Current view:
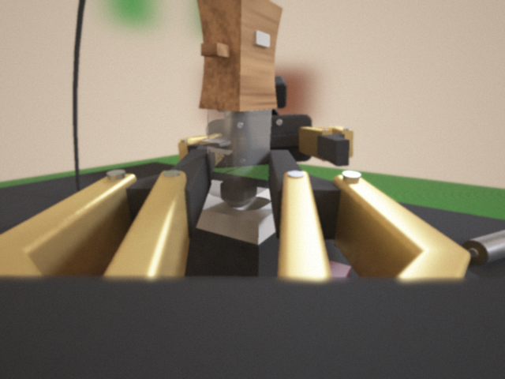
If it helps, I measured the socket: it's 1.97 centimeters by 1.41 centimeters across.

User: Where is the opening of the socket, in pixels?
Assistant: (250, 202)

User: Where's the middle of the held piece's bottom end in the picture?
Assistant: (238, 203)

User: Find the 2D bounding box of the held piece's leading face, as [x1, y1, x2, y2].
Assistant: [228, 199, 249, 207]

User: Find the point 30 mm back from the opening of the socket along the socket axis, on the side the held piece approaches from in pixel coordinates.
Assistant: (251, 130)

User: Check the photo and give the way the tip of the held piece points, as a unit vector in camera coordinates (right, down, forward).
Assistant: [-0.03, 0.95, 0.32]

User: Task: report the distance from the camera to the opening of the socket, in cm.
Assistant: 12.3 cm

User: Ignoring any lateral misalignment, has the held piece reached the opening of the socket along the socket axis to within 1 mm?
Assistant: yes

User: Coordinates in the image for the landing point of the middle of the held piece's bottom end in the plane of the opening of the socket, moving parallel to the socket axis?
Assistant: (238, 204)

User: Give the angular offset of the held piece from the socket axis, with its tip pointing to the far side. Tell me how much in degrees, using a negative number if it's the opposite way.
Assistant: 3.3

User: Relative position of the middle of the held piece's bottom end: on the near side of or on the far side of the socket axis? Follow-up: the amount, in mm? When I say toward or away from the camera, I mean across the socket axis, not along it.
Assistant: near side, 2.3 mm

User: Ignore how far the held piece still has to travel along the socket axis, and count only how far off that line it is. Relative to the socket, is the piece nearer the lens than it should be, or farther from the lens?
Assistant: Nearer

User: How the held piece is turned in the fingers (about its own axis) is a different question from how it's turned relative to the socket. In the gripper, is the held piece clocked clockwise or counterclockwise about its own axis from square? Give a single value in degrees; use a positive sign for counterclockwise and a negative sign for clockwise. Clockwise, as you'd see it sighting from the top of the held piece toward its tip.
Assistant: -31.0

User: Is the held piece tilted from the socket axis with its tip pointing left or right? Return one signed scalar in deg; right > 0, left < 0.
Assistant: -1.0

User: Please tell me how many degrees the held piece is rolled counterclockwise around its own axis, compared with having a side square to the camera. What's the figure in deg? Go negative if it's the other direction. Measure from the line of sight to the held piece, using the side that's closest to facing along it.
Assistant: -33.1

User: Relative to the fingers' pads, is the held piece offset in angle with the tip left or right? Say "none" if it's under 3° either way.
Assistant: none

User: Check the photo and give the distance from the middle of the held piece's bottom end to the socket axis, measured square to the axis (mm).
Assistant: 5.5 mm
